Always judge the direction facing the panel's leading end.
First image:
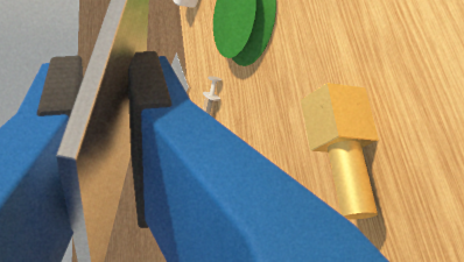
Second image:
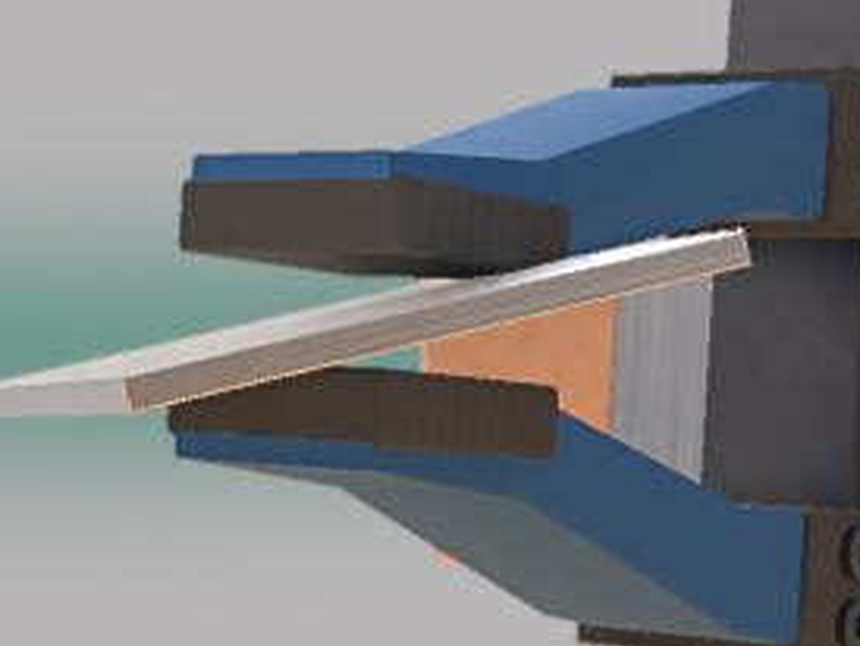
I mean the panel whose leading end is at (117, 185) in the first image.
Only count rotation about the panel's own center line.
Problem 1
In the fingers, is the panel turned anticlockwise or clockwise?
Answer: anticlockwise

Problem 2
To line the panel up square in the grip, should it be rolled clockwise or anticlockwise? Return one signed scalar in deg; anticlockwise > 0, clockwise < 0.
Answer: -17
